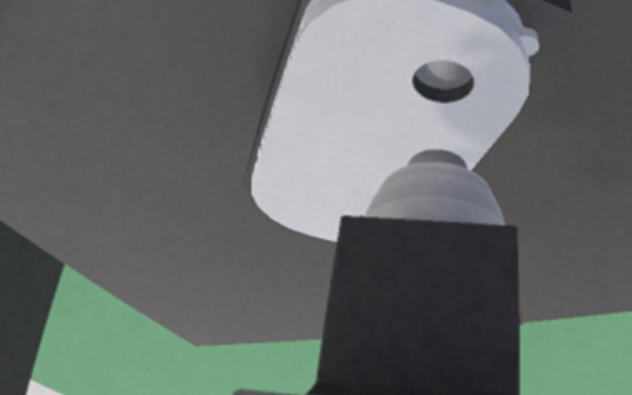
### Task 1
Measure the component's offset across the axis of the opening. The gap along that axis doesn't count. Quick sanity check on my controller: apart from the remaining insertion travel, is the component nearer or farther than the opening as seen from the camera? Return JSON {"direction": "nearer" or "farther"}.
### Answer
{"direction": "farther"}
